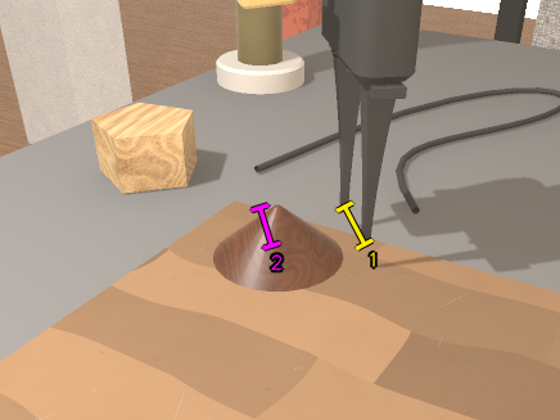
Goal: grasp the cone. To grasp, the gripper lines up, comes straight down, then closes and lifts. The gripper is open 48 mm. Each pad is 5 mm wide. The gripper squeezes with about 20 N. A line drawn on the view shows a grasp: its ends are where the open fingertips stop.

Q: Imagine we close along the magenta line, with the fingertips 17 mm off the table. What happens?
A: A finger hits the cone on the way in.
